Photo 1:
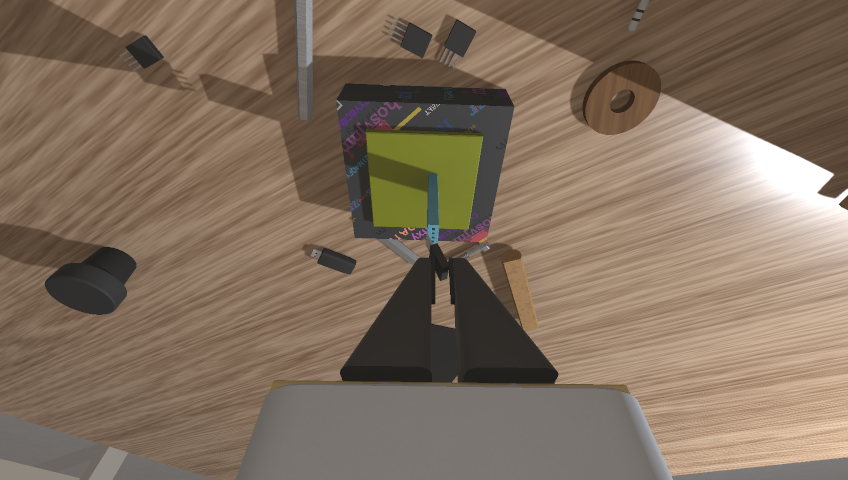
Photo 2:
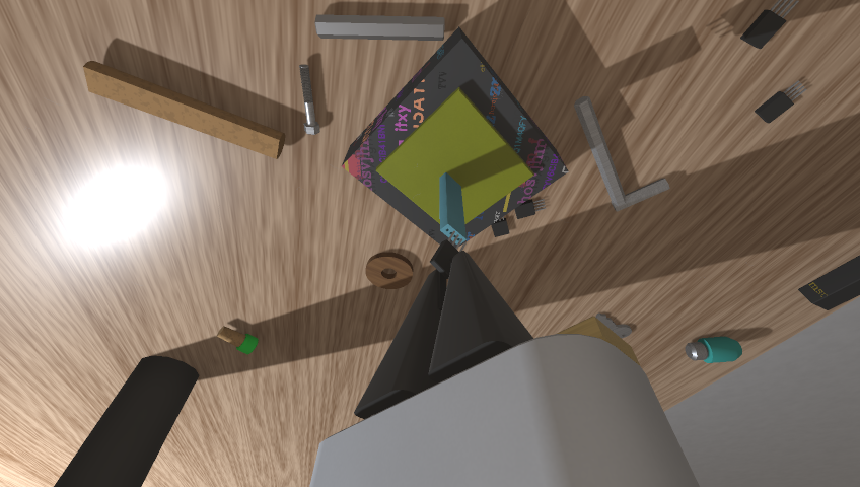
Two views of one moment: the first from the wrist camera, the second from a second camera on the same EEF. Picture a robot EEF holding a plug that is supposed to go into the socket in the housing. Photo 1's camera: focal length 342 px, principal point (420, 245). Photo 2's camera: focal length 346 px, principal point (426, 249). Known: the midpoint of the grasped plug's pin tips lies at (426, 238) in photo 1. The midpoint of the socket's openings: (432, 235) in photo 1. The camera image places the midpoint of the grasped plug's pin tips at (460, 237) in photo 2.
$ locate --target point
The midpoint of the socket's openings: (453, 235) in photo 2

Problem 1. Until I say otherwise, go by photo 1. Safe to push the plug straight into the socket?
Not yet. Tilt the plug's back end 24° left and 14° closer to the camera, pivoting on its tip. Turn it 2° clockwise, as seen from its back end. Move the plug 3 mm right and 1 mm farther from the camera. Then slide it straight in.
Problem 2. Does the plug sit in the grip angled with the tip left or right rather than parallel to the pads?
Left
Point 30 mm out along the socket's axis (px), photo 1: (433, 283)
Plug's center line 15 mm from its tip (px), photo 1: (439, 264)
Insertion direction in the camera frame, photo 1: [0.02, -0.67, 0.74]
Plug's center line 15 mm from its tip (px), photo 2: (445, 261)
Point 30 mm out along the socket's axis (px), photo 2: (456, 283)
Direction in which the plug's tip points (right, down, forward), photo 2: [0.45, -0.70, 0.55]
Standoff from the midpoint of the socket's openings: 3 mm
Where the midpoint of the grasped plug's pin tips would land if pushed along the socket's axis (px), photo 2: (459, 232)
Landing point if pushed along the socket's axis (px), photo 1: (426, 233)
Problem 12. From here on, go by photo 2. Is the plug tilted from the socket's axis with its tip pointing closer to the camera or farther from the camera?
Closer
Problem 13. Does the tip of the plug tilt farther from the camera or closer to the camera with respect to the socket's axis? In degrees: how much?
7° closer
